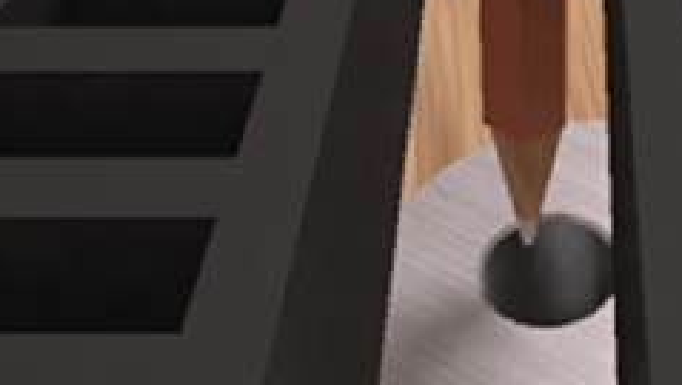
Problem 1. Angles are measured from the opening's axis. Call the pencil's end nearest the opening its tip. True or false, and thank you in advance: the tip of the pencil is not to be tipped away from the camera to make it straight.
False
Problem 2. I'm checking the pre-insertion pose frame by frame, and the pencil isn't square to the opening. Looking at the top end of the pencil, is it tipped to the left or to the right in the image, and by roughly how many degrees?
To the right, about 4°
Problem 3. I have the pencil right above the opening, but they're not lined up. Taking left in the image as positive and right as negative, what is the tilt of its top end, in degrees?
-4°
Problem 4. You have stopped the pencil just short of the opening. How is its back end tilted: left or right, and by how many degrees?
Right, 4°
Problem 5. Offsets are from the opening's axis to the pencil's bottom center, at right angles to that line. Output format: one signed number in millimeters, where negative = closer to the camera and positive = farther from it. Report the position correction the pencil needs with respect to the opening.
0.8
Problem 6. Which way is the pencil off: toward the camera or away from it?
Toward the camera, 0.8 mm.
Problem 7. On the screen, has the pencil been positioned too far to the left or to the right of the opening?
It has been positioned too far to the left.
